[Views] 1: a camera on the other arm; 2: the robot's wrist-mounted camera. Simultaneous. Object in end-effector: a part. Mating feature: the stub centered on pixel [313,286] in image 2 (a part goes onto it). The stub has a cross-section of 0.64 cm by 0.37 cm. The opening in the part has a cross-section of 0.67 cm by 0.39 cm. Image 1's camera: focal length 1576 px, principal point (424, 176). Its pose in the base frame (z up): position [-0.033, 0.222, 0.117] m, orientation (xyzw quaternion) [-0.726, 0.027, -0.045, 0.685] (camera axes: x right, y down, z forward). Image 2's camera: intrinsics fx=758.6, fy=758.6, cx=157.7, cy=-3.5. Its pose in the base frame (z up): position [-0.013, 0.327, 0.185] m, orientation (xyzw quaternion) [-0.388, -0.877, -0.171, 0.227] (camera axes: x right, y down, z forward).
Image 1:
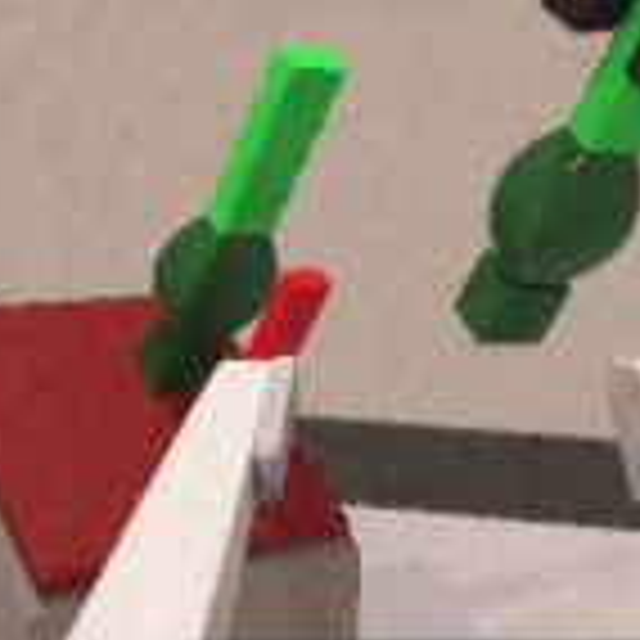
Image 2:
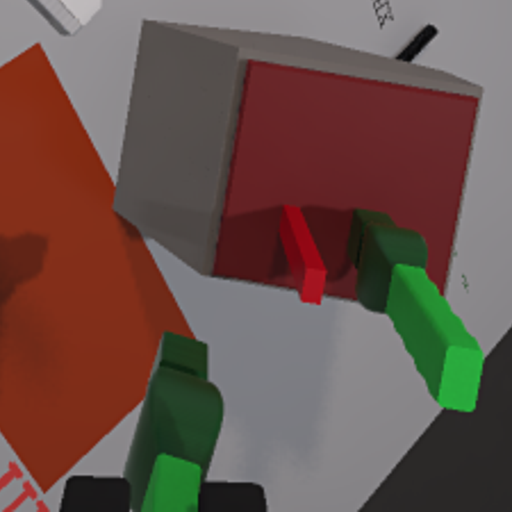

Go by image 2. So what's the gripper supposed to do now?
Twist the part 7° counterclockwise, as seen from its rear end. Shift the part 25.9 mm right and 6.2 mm closer to the camera. Then slide it straight on.
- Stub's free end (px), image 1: (308, 277)
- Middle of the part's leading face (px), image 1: (495, 325)
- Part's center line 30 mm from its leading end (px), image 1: (595, 152)
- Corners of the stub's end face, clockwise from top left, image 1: (283, 270), (320, 267), (332, 284), (295, 287)
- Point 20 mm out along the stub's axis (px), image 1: (360, 167)
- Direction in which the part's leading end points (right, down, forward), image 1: [-0.40, 0.77, 0.49]
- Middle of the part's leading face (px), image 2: (177, 365)
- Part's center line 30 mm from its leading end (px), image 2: (170, 483)
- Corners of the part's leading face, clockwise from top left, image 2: (163, 329), (209, 343), (191, 402), (146, 387)
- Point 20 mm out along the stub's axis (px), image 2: (332, 339)
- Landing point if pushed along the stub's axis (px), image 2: (179, 335)
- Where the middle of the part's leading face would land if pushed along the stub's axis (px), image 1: (463, 381)
